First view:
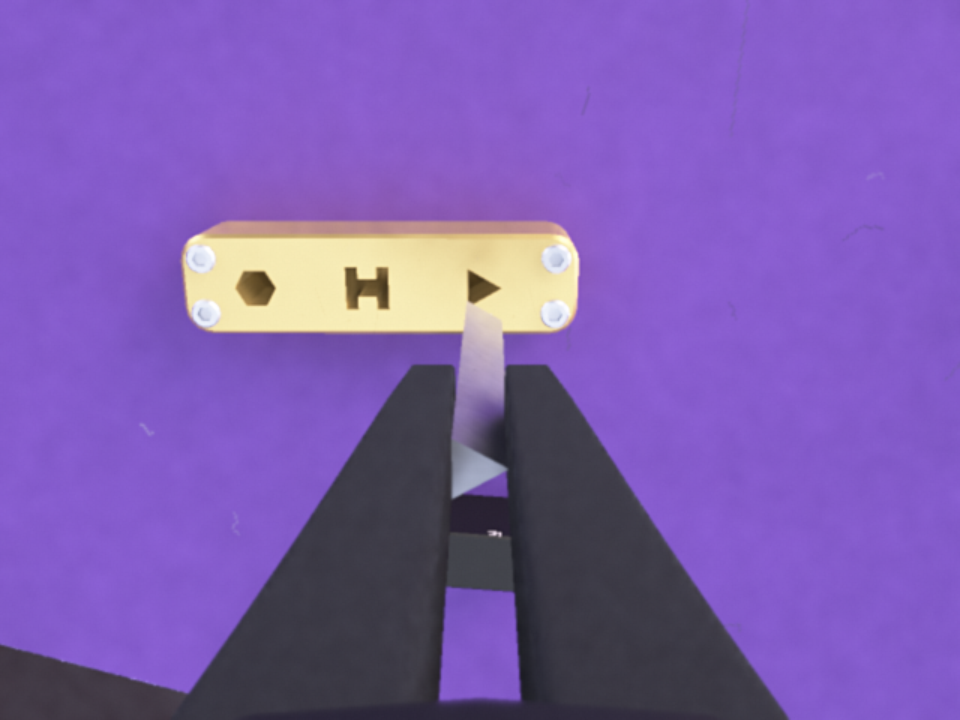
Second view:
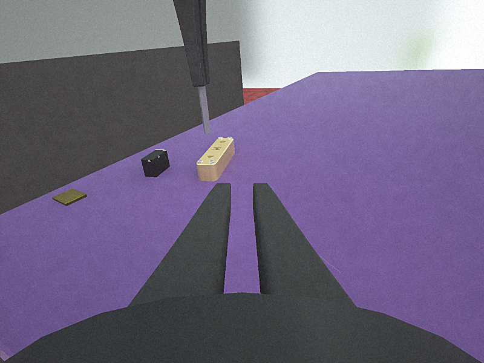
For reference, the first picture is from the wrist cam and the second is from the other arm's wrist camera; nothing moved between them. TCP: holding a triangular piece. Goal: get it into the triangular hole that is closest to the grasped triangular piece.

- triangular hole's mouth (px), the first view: (479, 288)
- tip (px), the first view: (478, 320)
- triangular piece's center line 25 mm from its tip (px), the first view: (476, 356)
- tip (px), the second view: (206, 133)
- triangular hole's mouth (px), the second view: (210, 156)
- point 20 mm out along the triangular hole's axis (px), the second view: (208, 140)
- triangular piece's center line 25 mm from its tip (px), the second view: (204, 111)
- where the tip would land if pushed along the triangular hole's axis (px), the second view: (210, 156)
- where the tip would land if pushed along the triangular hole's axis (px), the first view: (479, 289)

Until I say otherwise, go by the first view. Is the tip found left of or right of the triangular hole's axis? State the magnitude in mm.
0.1 mm right
